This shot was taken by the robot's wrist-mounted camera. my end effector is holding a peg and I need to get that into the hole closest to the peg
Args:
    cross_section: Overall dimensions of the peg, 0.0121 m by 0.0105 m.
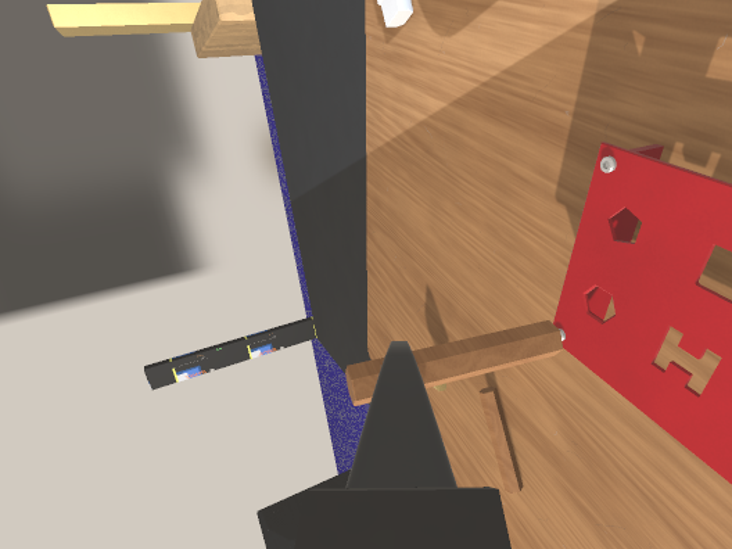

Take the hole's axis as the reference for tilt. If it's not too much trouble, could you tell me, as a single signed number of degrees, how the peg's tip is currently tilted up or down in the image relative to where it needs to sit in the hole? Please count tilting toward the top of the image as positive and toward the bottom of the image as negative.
-7°
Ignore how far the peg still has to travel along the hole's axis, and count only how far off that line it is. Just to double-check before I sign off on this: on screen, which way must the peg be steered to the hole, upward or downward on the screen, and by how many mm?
Upward, 4.7 mm
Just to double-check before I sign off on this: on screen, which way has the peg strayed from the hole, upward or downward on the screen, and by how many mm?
Downward, 4.7 mm
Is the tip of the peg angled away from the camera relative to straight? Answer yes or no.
no
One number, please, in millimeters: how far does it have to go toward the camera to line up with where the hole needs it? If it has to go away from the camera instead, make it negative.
-4.5 mm
